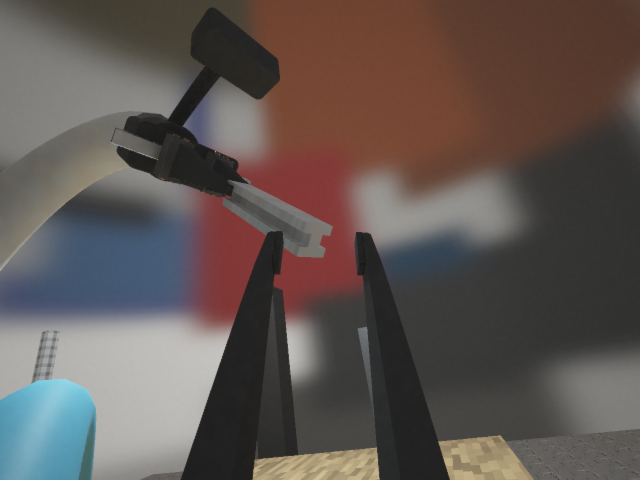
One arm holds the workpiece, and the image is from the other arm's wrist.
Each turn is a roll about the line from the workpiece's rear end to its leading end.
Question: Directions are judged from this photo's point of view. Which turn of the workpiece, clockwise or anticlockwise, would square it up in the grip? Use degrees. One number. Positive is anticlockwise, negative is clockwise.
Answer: -8.2

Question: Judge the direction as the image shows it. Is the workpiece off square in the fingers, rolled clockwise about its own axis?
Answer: no
